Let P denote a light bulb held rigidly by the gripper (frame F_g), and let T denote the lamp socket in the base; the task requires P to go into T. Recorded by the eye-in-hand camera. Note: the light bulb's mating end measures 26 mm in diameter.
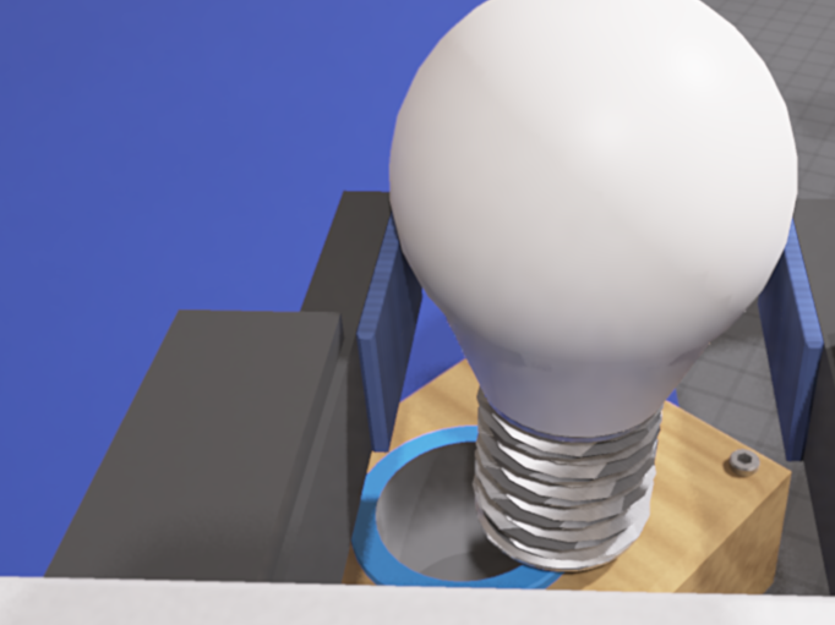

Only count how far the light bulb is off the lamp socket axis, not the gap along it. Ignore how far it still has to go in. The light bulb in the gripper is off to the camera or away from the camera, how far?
To the camera, 1.8 mm.
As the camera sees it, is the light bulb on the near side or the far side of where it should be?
the near side
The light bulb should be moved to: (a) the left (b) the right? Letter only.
a
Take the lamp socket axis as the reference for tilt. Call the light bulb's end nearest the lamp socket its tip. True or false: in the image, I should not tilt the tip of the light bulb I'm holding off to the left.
True
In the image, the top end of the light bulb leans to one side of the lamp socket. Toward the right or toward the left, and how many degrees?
Toward the right, 4°
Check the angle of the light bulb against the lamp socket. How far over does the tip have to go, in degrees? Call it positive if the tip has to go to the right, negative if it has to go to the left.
+4°
